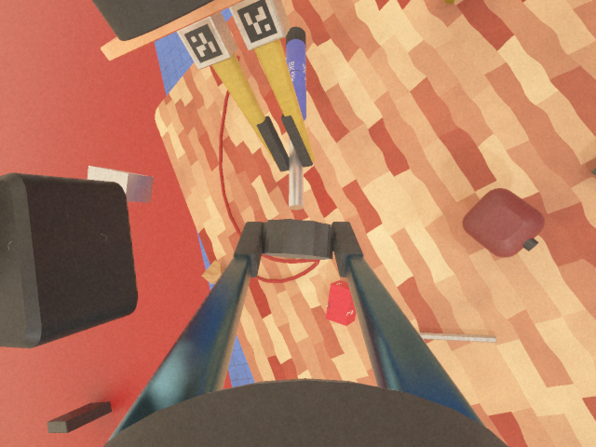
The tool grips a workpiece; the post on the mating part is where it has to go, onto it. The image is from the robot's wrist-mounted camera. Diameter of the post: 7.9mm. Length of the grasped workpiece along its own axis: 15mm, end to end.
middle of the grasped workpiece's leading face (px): (299, 225)
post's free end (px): (296, 207)
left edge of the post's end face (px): (288, 207)
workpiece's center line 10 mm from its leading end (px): (297, 245)
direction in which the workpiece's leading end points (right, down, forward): [0.07, -0.98, 0.16]
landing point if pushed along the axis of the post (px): (298, 202)
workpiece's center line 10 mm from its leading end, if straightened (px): (299, 245)
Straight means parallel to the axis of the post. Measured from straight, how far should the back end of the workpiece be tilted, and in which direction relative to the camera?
7°, toward the camera
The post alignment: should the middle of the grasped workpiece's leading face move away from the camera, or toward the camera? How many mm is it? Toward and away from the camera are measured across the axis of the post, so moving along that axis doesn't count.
8.3 mm away
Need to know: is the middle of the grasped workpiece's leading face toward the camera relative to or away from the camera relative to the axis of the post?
toward
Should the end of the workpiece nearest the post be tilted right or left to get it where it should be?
left
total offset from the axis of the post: 8.4 mm
